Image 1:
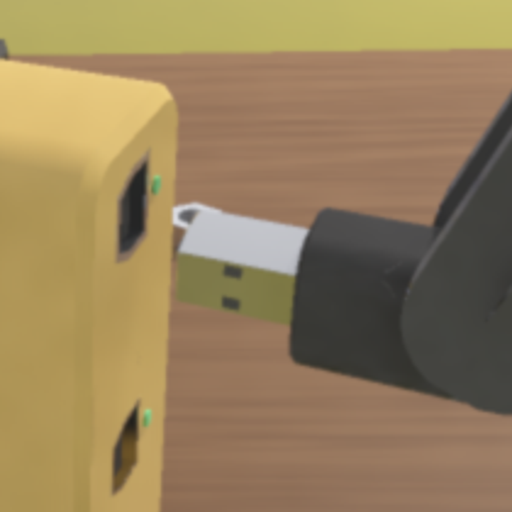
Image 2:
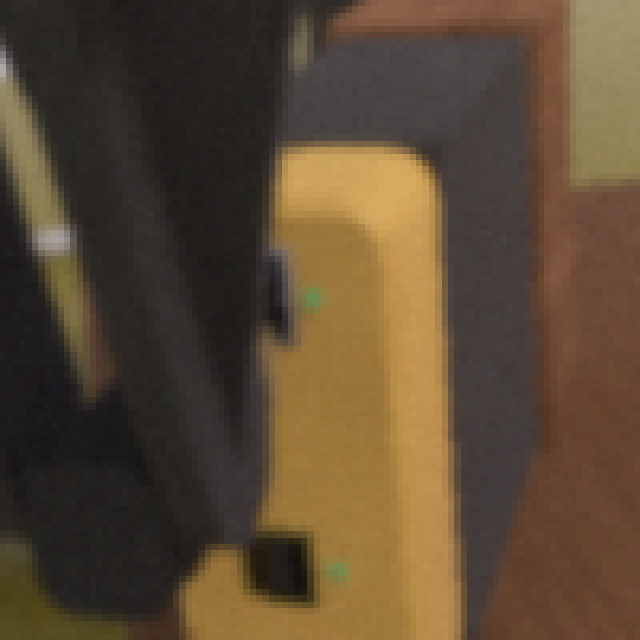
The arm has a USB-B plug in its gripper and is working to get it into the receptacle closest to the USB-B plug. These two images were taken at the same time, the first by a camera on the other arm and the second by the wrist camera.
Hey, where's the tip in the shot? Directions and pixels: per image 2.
[240, 361]
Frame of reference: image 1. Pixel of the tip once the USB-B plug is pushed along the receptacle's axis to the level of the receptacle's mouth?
[133, 248]
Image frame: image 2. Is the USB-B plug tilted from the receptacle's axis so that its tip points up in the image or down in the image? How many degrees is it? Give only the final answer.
0°
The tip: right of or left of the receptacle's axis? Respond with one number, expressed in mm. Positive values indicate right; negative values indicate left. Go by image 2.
0.4
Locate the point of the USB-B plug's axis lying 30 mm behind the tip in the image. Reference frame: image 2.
[131, 499]
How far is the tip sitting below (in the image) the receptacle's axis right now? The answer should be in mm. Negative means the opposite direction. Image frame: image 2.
4.5
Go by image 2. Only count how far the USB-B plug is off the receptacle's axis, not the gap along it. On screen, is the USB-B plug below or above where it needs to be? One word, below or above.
below
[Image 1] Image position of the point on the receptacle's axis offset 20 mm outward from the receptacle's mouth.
[333, 250]
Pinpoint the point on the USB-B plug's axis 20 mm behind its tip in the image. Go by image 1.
[390, 301]
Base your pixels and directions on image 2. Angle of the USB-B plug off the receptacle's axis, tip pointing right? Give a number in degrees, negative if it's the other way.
0
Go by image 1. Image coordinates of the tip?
[186, 259]
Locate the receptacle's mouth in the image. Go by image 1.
[132, 211]
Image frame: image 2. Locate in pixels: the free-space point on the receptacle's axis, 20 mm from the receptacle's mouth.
[181, 373]
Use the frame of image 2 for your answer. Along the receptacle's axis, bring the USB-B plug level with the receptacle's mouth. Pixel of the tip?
[257, 340]
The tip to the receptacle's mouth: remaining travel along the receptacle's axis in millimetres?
5.7 mm
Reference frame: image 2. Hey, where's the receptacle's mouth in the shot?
[248, 297]
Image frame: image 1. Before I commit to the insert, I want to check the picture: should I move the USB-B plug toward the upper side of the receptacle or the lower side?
Move it toward the upper side in the picture.
